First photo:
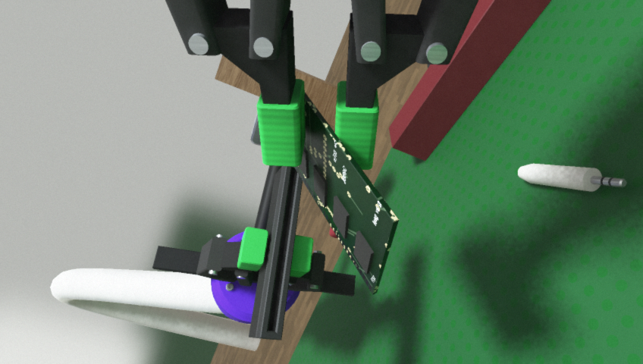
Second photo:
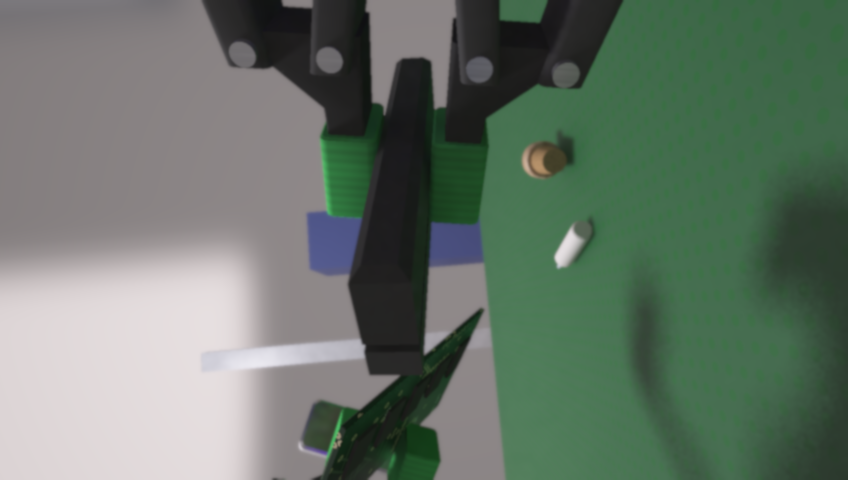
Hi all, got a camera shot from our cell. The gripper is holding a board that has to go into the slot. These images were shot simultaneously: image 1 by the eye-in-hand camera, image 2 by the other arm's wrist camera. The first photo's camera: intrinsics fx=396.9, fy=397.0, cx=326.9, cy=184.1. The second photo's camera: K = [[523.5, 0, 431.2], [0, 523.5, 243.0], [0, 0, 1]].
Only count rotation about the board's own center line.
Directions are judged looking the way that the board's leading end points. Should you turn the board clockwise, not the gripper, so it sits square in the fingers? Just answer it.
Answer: Yes
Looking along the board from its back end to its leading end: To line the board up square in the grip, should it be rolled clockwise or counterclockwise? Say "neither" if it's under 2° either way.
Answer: Clockwise
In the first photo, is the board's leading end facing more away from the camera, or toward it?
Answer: Away
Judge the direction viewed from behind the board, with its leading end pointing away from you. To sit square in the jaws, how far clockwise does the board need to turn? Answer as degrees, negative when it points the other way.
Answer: +31
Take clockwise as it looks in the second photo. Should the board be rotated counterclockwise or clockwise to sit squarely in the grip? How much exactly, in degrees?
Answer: 31° counterclockwise
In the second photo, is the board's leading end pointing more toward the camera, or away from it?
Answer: Toward
